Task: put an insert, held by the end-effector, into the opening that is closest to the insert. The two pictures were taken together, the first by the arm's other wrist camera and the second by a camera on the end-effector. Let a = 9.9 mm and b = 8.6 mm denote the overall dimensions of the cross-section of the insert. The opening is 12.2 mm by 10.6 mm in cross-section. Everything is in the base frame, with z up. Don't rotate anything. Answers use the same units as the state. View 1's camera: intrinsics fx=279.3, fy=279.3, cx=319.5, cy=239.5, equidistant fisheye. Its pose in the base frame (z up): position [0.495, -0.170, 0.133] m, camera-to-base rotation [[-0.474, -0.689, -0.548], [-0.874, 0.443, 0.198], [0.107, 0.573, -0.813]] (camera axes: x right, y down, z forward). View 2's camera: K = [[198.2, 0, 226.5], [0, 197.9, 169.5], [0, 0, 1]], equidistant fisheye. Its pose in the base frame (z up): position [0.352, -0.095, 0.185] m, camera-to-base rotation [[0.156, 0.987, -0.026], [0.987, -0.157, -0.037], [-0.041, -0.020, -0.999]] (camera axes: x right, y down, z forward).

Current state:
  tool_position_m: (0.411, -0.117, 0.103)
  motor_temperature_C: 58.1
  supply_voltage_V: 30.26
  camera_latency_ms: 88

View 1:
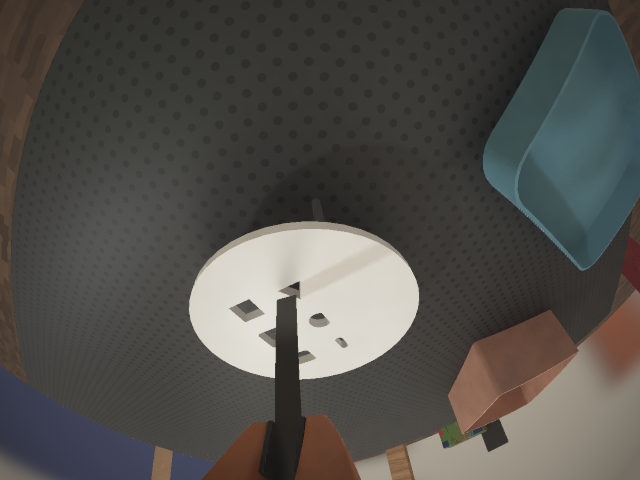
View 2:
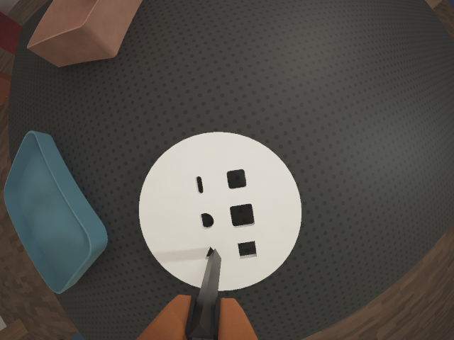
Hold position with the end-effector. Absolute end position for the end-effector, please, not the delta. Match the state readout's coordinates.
(0.411, -0.117, 0.103)

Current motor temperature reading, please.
58.1 C

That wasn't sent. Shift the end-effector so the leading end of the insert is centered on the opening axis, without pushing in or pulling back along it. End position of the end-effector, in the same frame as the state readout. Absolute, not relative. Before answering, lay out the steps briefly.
Now at (0.411, -0.117, 0.103)
Move by (0.001, -0.003, 0.000)
x: 0.411 + 0.001 = 0.412
y: -0.117 - 0.003 = -0.120
z: 0.103 + 0.000 = 0.103
Final answer: (0.412, -0.120, 0.103)
